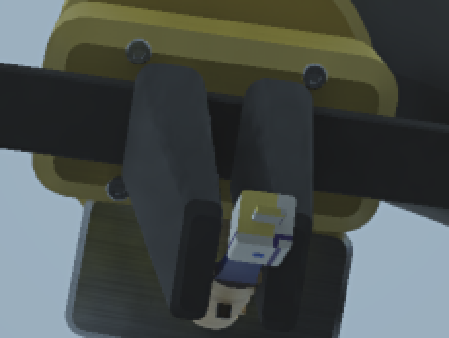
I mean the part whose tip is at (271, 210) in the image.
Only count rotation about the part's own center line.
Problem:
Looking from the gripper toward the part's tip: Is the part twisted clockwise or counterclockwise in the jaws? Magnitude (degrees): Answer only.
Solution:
Counterclockwise, 0.4°
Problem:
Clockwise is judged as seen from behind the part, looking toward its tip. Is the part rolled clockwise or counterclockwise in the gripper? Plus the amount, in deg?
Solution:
Counterclockwise, 0.4°
